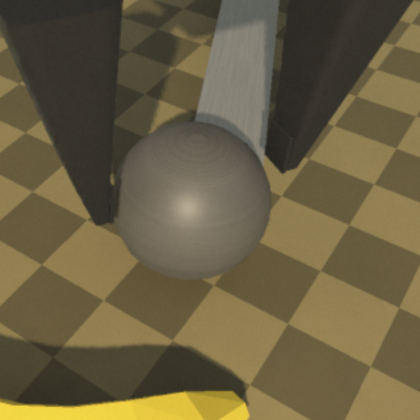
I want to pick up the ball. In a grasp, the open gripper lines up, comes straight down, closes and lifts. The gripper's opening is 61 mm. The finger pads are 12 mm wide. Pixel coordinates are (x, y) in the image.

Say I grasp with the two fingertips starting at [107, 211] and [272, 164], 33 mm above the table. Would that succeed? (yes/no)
yes
